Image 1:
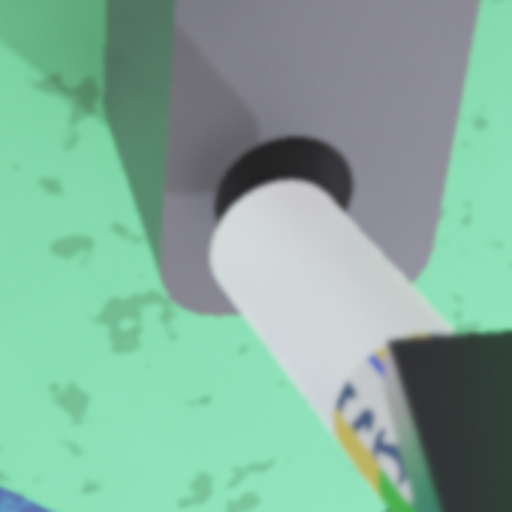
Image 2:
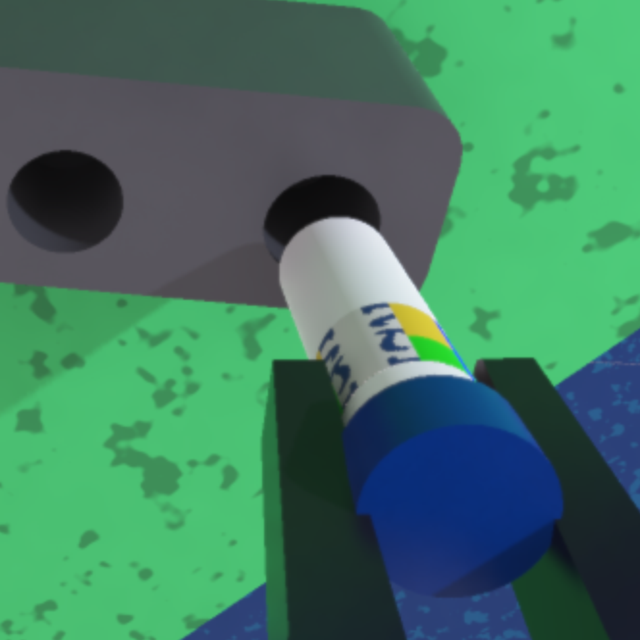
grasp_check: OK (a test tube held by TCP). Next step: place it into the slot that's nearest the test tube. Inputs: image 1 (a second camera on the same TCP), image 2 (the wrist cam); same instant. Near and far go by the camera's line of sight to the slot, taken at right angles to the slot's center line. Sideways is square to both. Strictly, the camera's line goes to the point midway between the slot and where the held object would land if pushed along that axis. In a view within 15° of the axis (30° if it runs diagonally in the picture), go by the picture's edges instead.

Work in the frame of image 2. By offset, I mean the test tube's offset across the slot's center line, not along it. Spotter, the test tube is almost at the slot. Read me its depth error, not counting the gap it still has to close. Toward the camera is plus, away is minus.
-4 mm
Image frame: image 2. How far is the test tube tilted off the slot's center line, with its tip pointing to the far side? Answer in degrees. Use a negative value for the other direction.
9.5
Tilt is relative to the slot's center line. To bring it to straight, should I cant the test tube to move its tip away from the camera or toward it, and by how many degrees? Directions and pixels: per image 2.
Tip toward the camera, 9.5°
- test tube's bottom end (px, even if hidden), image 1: (271, 238)
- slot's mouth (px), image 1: (284, 197)
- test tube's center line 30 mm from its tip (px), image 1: (377, 364)
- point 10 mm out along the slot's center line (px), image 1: (303, 237)
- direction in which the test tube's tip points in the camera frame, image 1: [-0.28, -0.52, 0.81]
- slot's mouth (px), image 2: (321, 226)
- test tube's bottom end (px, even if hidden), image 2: (334, 268)
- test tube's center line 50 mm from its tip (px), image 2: (405, 408)
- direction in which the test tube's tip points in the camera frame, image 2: [0.05, -0.35, 0.94]
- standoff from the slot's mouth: 7 mm
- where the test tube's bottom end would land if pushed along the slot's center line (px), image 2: (326, 245)
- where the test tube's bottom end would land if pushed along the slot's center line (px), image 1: (257, 208)
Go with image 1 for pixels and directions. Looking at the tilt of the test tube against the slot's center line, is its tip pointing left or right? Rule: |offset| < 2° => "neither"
left
